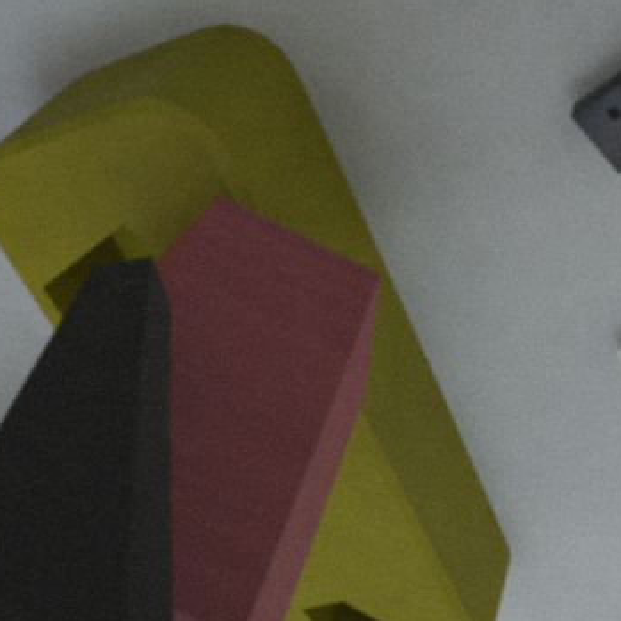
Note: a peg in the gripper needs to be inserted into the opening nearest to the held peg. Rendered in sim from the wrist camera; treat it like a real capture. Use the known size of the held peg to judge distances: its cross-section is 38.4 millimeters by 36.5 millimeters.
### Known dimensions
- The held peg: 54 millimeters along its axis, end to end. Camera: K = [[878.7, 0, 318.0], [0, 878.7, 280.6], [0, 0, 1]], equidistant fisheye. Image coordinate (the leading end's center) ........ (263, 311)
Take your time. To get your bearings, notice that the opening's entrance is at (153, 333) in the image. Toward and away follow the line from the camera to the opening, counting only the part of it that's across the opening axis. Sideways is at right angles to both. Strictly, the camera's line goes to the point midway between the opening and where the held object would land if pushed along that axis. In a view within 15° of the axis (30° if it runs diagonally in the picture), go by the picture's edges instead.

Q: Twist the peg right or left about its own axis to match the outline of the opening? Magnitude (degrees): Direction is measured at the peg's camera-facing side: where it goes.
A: 8° right

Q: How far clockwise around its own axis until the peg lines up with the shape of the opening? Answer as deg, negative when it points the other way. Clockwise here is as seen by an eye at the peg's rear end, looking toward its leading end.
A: 8

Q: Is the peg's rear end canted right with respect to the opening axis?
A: Yes

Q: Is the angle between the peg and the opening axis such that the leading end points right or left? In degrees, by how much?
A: 3° left

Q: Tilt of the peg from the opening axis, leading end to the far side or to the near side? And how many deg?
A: 1° to the near side

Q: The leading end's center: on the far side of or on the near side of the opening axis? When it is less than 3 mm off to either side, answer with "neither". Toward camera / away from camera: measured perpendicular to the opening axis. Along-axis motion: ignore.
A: Near side

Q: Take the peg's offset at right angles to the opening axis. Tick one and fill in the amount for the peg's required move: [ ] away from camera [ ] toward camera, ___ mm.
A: Away from camera, 22.5 mm
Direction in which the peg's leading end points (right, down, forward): [0.28, -0.62, 0.73]

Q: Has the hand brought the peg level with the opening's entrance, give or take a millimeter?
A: No
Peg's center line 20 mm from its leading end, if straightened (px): (207, 407)
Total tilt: 3°
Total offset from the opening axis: 25.7 mm
